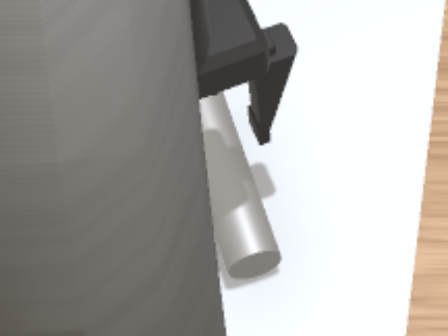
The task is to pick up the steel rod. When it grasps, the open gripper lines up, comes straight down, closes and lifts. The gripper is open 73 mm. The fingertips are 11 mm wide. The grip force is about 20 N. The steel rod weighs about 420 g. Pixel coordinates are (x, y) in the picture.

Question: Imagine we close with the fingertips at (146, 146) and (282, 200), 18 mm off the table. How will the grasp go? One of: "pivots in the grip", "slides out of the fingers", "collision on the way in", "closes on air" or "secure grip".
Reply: slides out of the fingers
